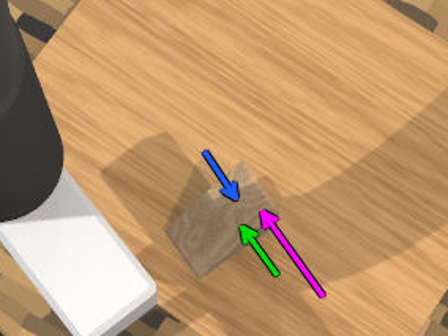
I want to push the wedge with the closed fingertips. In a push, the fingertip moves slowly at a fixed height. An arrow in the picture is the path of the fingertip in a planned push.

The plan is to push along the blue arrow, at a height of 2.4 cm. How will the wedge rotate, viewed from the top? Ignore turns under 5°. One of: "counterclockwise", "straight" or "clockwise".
clockwise
